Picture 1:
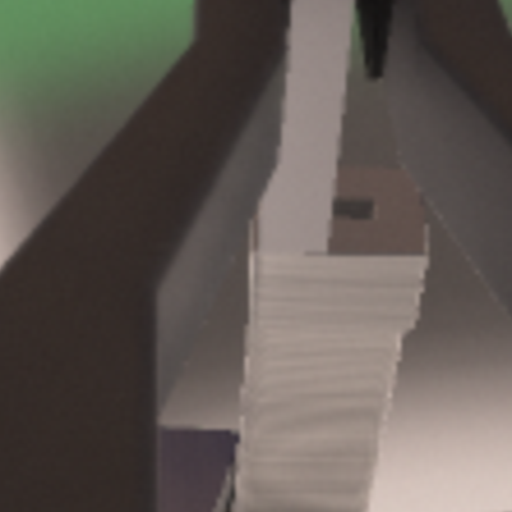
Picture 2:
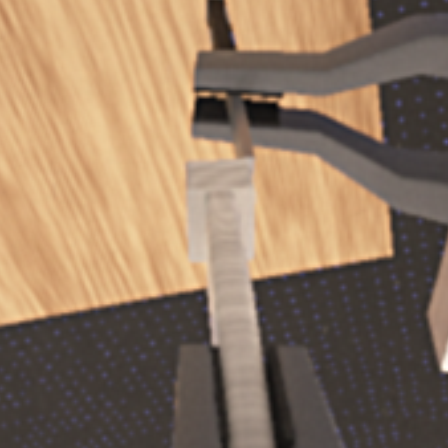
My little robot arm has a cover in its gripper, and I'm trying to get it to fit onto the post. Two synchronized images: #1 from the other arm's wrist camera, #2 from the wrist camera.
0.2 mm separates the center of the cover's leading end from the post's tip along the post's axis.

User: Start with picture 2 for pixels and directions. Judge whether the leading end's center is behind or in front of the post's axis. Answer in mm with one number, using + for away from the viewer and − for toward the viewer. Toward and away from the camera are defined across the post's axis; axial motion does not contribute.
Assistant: 3.8

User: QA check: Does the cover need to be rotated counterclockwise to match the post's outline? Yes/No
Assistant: No

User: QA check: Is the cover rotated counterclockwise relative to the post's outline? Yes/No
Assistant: Yes

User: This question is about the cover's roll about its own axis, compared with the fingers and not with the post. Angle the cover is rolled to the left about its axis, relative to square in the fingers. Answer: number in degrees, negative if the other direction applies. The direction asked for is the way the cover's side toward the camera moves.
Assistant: 4

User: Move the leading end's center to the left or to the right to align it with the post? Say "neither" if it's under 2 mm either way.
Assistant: Right

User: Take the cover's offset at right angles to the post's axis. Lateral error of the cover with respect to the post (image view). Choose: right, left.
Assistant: Left
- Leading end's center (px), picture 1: (340, 207)
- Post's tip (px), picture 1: (291, 249)
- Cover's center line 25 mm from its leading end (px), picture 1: (319, 373)
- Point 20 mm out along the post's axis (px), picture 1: (278, 384)
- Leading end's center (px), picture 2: (217, 195)
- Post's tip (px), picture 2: (248, 173)
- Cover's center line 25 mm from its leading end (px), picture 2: (226, 271)
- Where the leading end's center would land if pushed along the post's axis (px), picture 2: (217, 194)
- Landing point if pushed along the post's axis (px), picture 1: (340, 206)

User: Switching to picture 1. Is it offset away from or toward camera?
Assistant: Away

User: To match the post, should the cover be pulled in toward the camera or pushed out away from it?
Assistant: Pulled in
